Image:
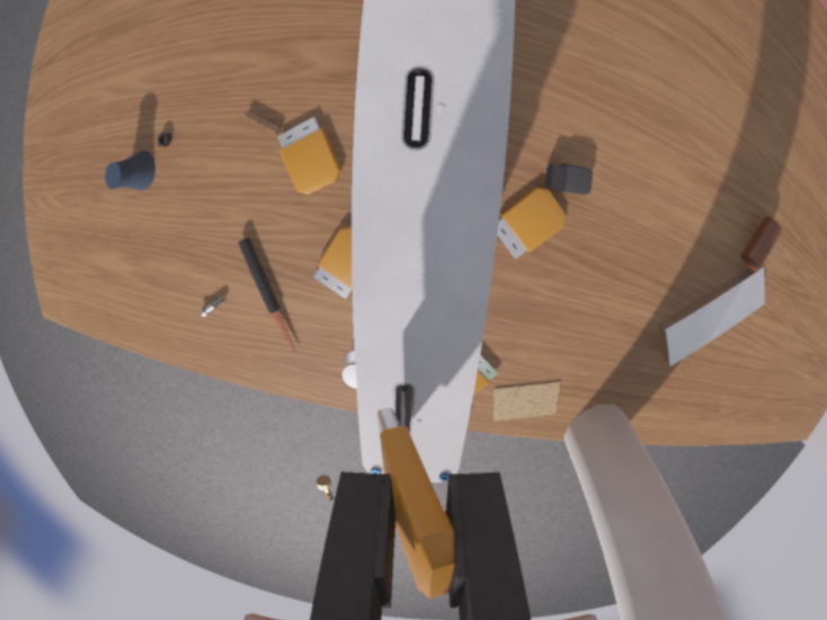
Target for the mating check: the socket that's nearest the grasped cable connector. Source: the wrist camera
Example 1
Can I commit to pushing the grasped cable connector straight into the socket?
Not yet. Swing the grasped cable connector's back end 20° left, pivoting on its tip. Turn it 3° clockwise, as seen from its back end. Shift the grasped cable connector 4 mm right. Then slide it straight in.
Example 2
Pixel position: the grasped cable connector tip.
(387, 443)
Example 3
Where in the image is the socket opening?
(402, 421)
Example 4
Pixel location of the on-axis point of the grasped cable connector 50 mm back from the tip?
(437, 575)
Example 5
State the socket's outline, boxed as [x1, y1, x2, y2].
[394, 384, 412, 451]
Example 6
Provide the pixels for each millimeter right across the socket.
2.7
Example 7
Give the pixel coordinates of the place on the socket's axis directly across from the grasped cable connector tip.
(400, 443)
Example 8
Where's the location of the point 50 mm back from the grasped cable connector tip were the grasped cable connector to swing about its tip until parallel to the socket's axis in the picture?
(368, 581)
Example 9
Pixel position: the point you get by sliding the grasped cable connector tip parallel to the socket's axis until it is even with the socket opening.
(391, 420)
